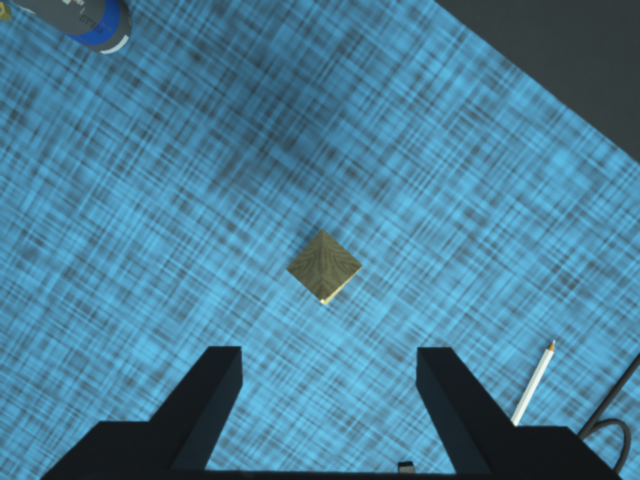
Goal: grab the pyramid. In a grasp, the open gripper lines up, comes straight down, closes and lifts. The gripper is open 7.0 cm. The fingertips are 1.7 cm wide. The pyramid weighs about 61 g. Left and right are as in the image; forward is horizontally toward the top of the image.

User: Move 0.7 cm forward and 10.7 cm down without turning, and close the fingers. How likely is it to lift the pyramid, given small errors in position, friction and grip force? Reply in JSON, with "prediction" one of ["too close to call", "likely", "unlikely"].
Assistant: {"prediction": "likely"}

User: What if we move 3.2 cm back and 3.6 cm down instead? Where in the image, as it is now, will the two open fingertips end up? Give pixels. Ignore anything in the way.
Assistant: [262, 385] and [394, 386]

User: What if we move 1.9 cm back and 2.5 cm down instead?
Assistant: [257, 373] and [400, 374]
